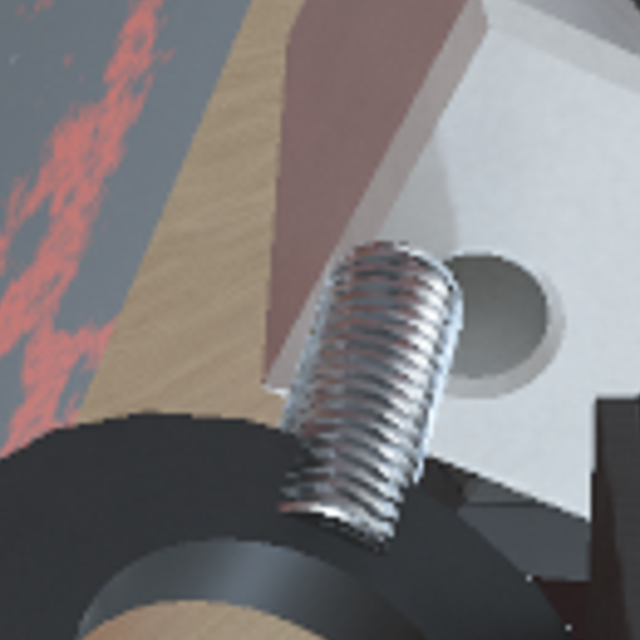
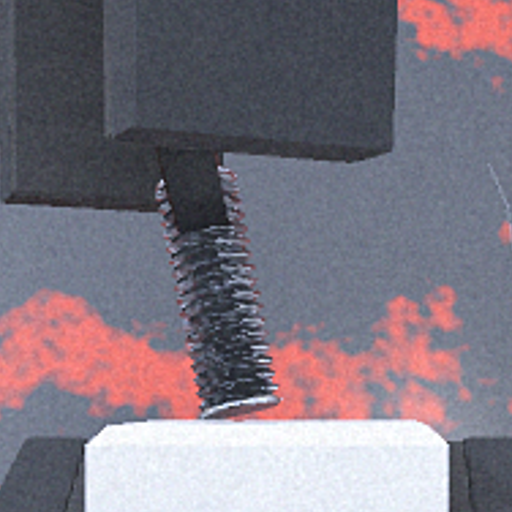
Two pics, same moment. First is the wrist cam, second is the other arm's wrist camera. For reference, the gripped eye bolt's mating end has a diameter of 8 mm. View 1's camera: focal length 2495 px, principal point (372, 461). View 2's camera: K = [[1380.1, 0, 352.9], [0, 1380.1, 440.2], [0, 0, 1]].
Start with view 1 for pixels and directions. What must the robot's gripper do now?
Swing the gripped eye bolt's rear end 11 deg right and 7 deg closer to the camera, pivoting on its tip. Shift the gripped eye bolt 5 mm right and 3 mm farther from the camera. Then push it straight in.
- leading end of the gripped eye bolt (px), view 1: (395, 294)
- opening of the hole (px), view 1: (477, 324)
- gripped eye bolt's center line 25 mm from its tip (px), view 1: (303, 600)
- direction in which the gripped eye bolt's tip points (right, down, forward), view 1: [0.19, -0.65, 0.74]
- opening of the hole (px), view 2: (233, 422)
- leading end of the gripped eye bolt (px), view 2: (241, 410)
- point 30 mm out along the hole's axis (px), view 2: (233, 84)
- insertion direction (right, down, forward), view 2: [0.00, 1.00, 0.03]
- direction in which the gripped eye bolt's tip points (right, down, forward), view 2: [0.20, 0.98, -0.08]
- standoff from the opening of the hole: 1 mm
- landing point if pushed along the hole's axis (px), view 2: (241, 421)
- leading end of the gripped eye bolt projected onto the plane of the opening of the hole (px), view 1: (395, 286)

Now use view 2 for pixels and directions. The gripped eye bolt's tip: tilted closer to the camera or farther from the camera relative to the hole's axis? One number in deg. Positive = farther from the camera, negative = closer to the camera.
-7
